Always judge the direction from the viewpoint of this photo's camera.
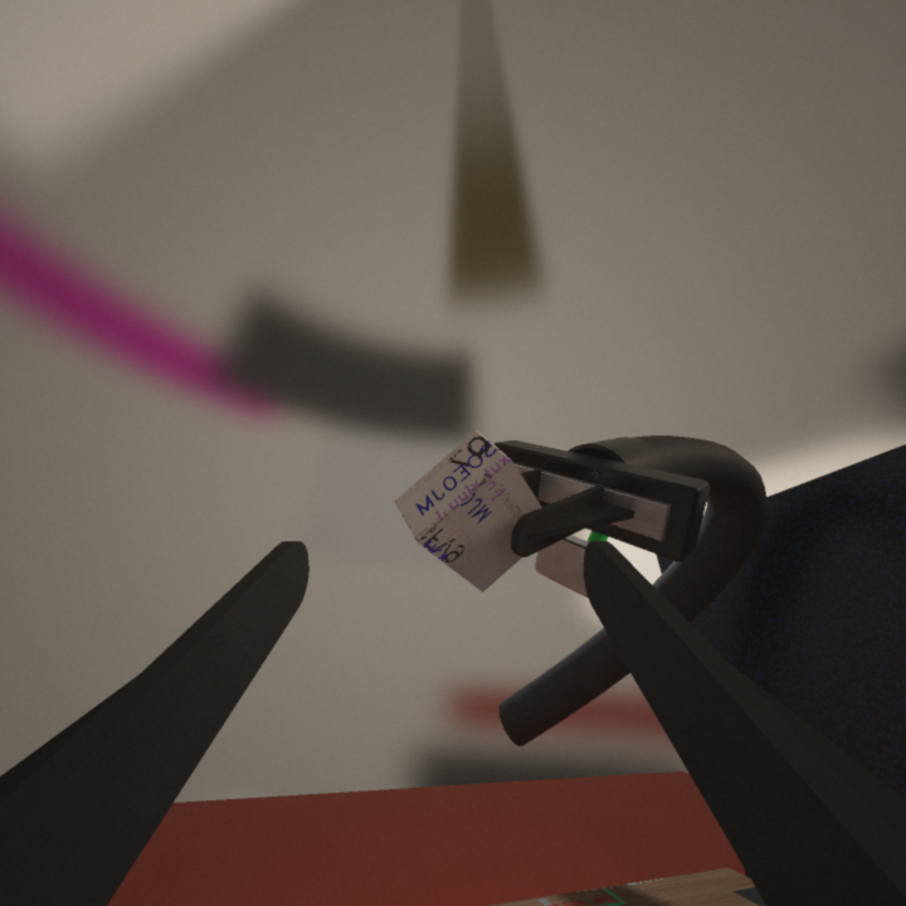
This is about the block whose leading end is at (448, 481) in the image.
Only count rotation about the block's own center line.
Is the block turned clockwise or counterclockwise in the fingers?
clockwise
